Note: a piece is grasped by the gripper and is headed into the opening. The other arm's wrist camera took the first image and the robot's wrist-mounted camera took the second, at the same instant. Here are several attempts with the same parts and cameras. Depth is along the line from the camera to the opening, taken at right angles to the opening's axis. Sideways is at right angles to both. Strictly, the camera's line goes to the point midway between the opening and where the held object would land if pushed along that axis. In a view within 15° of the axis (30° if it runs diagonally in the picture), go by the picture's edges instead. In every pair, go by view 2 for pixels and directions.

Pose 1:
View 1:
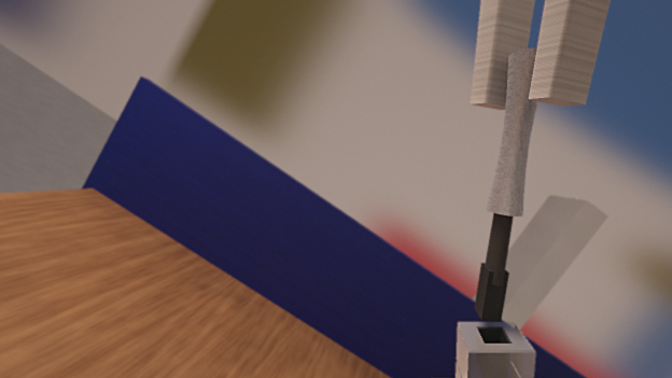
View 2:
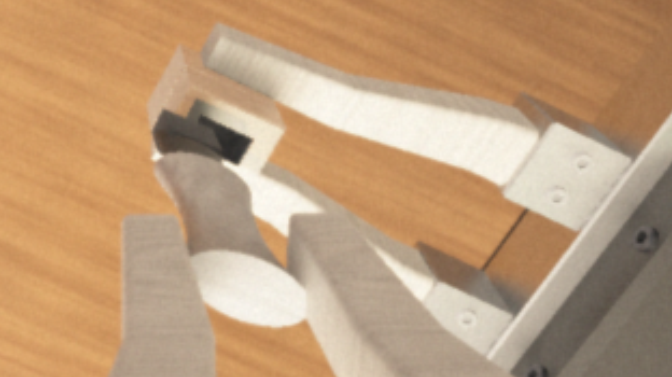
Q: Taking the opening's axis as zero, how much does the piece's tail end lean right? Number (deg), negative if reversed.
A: 4
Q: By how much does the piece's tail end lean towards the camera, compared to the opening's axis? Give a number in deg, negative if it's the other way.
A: 5
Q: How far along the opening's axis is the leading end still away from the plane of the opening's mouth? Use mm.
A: 2.2 mm

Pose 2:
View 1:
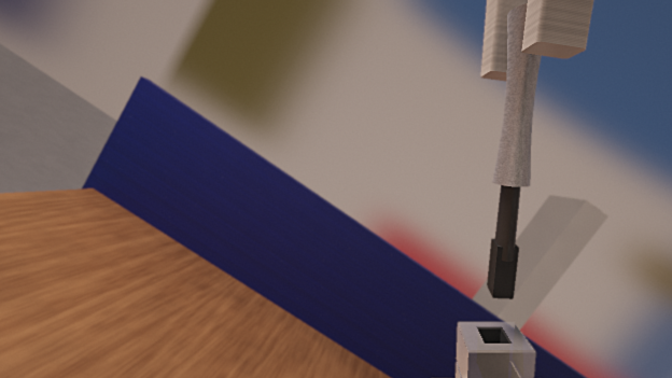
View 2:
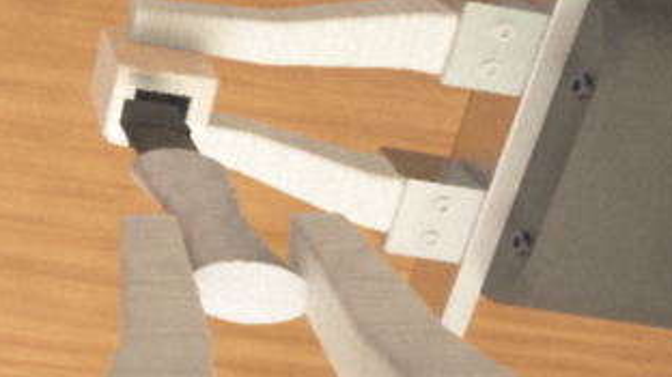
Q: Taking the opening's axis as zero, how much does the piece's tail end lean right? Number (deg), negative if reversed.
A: 3
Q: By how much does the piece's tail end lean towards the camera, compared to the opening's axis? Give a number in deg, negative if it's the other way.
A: 0
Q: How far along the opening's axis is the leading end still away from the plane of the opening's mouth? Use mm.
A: 8.9 mm

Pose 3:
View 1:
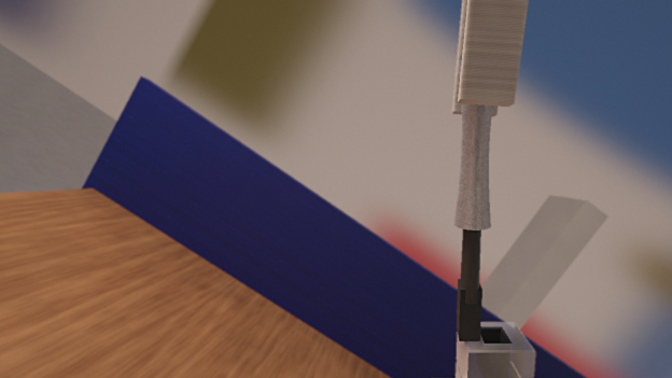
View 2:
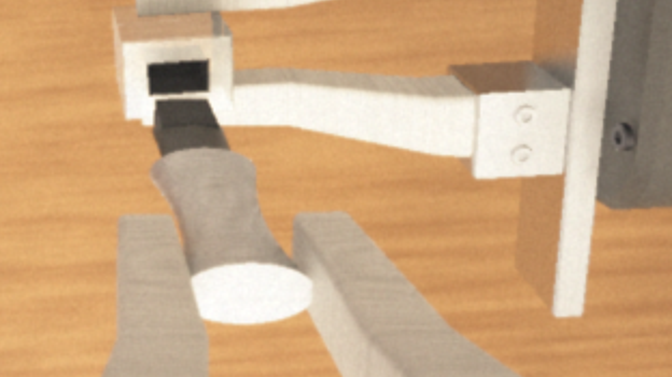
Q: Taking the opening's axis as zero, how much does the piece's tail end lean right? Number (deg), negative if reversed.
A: 0
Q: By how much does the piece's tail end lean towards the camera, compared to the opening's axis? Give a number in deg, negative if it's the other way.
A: 0
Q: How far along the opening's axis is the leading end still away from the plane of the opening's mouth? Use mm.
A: 0.2 mm

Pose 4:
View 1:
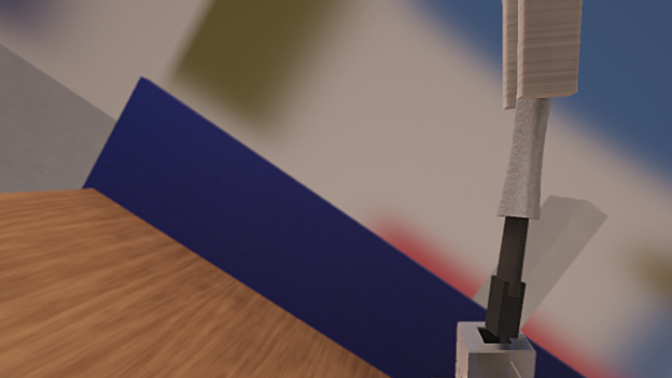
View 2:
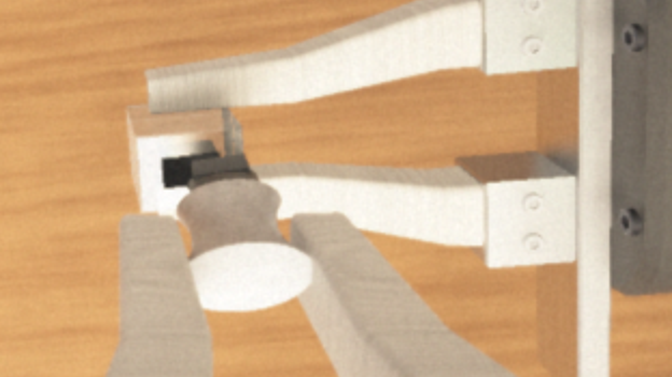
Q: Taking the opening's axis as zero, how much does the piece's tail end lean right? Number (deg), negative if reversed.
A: -4
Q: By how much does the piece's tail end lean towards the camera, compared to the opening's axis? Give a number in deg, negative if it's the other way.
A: 8
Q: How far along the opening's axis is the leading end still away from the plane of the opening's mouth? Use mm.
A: 2.3 mm
